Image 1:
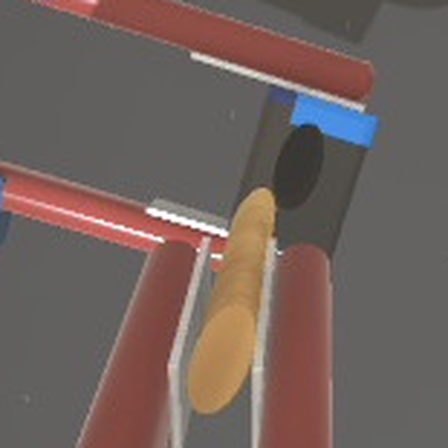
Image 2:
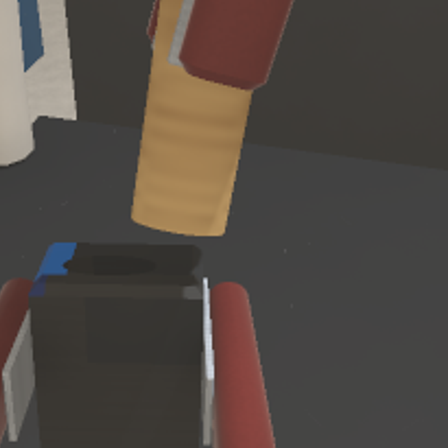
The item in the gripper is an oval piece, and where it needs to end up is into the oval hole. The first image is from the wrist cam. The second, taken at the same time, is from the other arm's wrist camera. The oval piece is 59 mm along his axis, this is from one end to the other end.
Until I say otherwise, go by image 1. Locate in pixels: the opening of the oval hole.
(298, 166)
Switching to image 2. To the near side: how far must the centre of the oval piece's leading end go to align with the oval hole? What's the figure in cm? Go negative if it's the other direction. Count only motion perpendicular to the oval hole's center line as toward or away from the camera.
-0.7
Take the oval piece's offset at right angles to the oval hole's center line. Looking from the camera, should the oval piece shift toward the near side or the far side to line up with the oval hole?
Far side
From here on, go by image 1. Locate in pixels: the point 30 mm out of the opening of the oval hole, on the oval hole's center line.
(304, 186)
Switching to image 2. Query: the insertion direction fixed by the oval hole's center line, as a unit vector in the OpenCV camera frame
[-0.01, 0.90, 0.43]
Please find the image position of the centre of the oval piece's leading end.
(177, 224)
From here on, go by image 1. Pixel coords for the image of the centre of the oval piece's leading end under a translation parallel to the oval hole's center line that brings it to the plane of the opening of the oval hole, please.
(252, 218)
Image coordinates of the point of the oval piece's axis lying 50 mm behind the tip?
(227, 333)
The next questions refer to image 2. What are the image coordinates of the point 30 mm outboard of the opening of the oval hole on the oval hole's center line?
(106, 112)
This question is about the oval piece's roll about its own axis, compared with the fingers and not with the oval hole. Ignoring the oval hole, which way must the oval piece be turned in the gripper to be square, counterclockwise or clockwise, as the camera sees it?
It must be turned counterclockwise in the gripper.
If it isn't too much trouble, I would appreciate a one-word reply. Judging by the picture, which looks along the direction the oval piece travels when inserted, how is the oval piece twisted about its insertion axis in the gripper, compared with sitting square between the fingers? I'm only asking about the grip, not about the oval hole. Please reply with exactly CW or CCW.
CW
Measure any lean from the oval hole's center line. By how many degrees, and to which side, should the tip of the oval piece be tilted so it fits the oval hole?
8° to the right
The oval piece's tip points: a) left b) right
a
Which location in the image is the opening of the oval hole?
(110, 265)
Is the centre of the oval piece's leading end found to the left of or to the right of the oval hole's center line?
Right
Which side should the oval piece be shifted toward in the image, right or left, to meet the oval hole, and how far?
Left, 13 mm
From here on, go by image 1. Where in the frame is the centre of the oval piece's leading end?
(251, 228)
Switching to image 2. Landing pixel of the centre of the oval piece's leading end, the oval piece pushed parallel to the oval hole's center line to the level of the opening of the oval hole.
(176, 279)
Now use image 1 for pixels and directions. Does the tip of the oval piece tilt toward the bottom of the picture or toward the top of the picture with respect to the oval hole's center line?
Up
